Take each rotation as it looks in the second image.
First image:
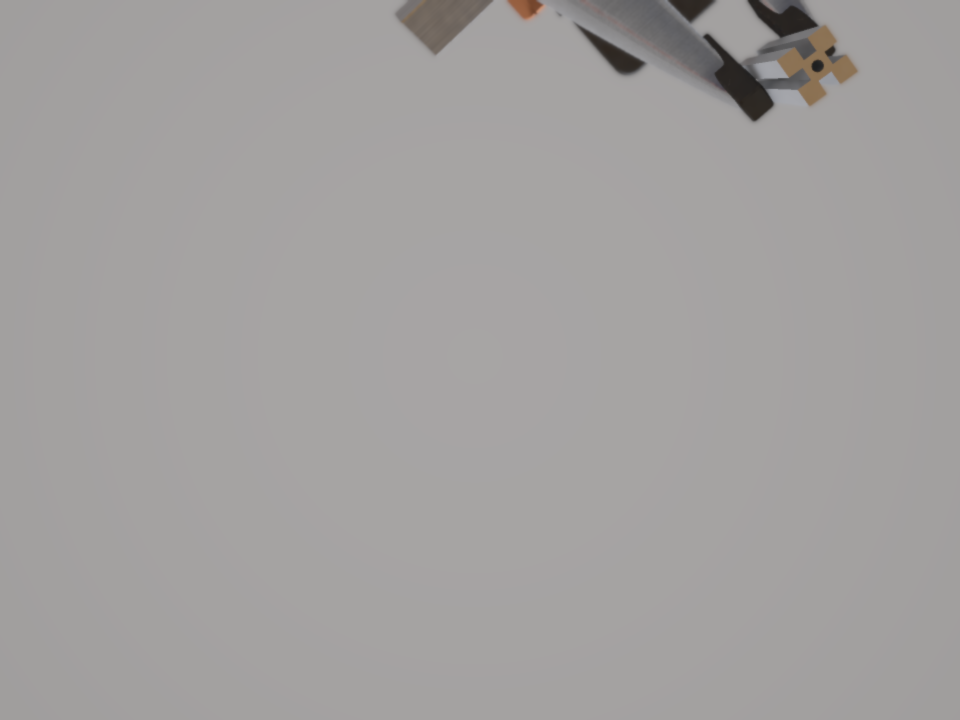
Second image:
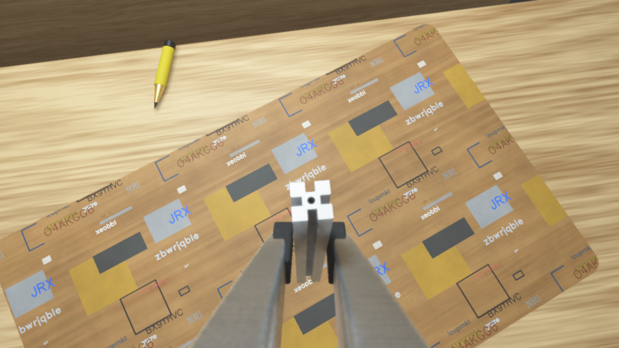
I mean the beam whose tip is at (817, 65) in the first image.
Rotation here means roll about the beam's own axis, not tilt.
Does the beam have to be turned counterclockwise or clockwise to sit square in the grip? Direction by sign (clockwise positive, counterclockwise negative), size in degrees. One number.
5

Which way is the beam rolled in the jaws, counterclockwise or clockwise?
counterclockwise

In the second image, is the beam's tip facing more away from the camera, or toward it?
away
